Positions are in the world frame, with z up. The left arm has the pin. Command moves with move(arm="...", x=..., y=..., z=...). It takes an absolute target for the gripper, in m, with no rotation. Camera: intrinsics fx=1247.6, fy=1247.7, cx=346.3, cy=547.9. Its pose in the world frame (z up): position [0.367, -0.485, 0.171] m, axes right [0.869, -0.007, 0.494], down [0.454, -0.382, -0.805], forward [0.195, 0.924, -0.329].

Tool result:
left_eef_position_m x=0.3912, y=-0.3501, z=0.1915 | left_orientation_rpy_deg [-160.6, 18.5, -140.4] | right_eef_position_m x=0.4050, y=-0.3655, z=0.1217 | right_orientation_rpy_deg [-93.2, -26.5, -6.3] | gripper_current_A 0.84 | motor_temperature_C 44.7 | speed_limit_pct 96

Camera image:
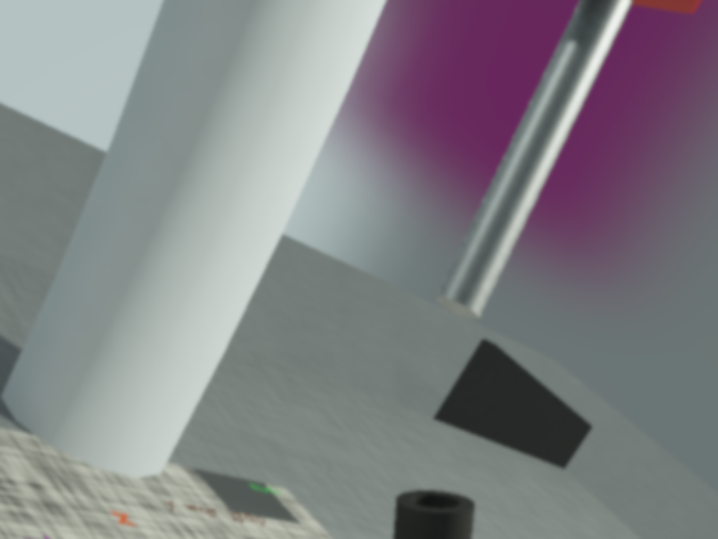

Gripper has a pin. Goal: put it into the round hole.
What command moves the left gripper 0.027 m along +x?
move(arm="left", x=0.4182, y=-0.3501, z=0.1915)
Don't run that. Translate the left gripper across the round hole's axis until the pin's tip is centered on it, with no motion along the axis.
move(arm="left", x=0.3904, y=-0.3530, z=0.1913)
